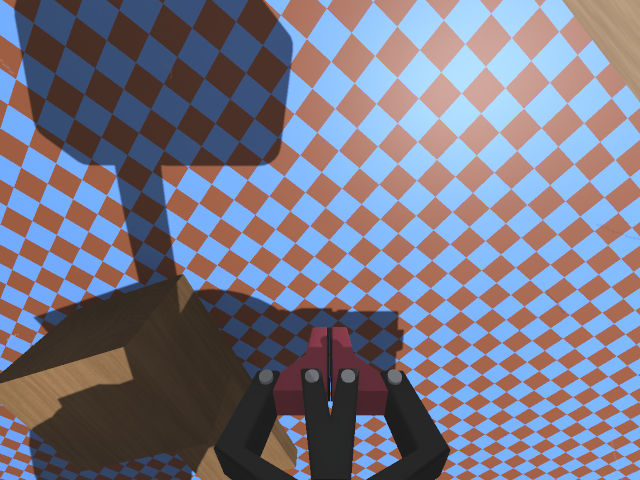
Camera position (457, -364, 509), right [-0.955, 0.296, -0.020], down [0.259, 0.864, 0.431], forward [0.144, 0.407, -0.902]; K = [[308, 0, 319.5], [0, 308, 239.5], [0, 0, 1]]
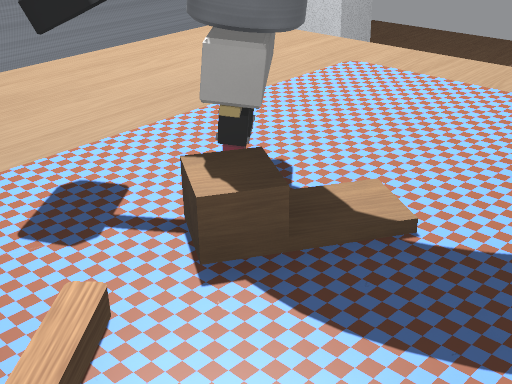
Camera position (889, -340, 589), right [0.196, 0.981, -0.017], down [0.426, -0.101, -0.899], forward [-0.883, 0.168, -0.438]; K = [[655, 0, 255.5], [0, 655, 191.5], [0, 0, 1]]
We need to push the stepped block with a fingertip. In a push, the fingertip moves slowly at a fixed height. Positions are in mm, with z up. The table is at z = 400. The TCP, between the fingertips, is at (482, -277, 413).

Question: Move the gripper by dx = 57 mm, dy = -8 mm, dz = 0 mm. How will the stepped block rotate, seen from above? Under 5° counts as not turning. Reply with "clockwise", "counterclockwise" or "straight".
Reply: counterclockwise

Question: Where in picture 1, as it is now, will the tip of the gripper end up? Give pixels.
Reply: (195, 354)

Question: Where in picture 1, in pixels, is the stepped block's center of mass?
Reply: (161, 388)
